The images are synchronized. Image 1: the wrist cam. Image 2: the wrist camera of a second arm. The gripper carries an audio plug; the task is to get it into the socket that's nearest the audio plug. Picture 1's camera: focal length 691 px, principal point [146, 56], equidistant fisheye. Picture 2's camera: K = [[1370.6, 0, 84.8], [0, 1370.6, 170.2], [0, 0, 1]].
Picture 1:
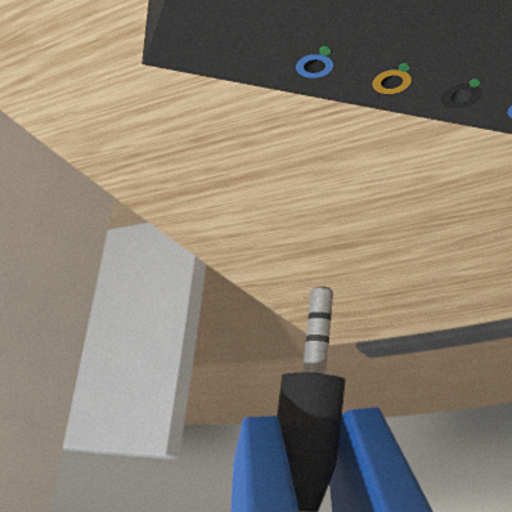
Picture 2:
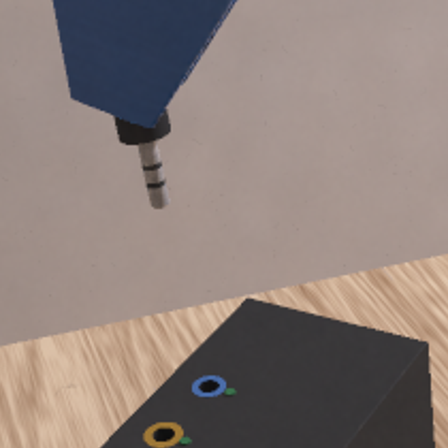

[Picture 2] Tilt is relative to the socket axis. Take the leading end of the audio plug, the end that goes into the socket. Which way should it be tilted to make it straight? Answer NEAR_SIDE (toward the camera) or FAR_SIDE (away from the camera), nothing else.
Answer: FAR_SIDE
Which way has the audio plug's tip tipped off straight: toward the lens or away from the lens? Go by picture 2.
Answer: Toward the lens, by 7°.
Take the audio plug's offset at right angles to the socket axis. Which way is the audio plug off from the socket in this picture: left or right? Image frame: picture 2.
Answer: left
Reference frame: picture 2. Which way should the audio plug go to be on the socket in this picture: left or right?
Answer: right
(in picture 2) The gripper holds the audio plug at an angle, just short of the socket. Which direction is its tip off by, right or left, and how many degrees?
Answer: Right, 3 degrees
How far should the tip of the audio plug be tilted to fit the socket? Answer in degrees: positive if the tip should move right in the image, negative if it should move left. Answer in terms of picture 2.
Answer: -3°
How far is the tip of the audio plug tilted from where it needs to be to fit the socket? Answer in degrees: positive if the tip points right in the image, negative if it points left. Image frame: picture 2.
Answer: +3°
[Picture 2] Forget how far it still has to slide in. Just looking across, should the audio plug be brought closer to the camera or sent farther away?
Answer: closer
